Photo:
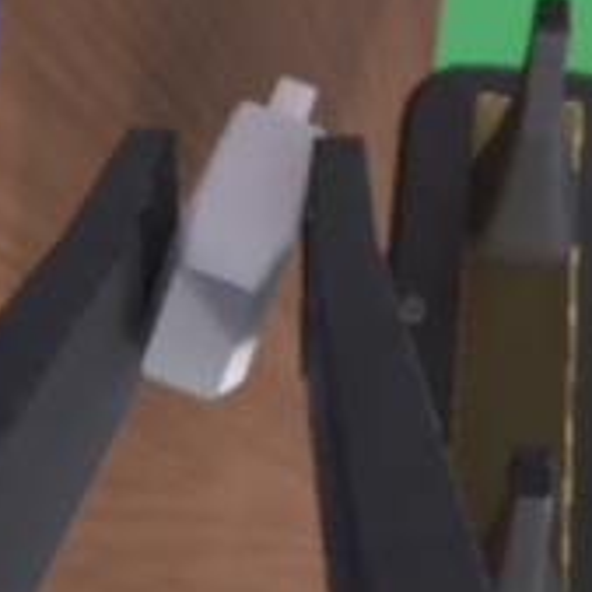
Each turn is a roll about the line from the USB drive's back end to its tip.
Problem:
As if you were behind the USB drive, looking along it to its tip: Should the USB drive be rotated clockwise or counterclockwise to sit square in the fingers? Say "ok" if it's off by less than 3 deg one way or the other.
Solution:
Counterclockwise
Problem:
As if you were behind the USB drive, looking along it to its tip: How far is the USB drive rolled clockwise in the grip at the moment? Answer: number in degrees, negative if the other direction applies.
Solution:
18
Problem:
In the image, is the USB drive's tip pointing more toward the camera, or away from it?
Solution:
Away
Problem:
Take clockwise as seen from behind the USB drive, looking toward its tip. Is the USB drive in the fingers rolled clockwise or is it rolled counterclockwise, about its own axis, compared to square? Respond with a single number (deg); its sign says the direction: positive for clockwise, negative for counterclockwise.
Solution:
18
